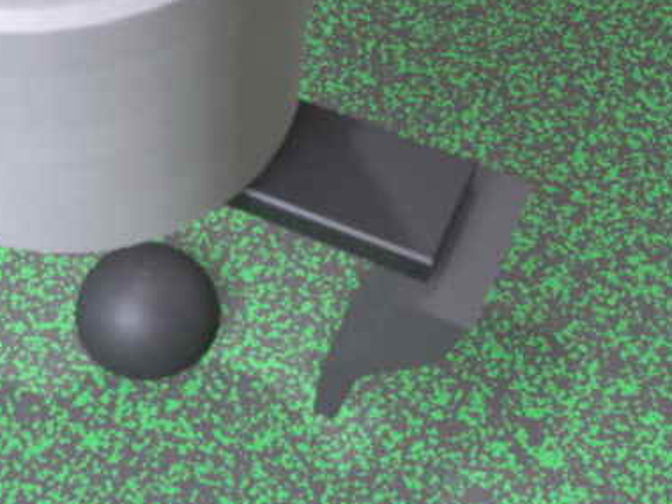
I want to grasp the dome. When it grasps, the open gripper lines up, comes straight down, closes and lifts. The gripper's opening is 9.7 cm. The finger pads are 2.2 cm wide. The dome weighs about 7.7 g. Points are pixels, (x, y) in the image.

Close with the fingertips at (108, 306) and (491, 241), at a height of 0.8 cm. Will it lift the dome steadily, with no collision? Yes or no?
No
